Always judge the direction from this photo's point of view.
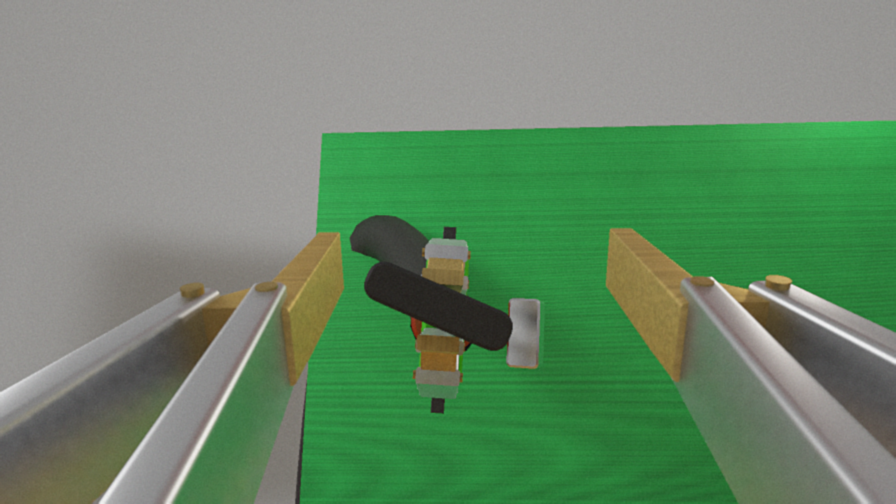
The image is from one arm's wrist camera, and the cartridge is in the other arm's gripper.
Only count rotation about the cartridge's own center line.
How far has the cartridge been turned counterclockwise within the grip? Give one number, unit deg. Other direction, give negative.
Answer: -19
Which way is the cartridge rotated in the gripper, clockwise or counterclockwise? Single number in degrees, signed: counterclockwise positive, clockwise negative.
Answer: -19
